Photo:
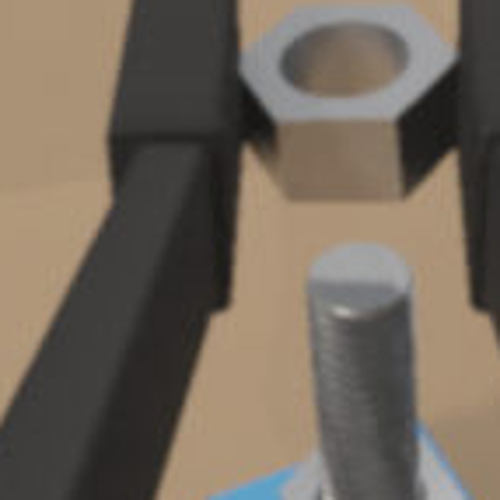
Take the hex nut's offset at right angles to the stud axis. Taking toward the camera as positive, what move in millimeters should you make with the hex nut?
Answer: -4.2 mm
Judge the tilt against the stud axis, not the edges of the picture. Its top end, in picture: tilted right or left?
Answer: left
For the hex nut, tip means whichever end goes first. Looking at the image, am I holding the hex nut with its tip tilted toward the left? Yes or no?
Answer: No
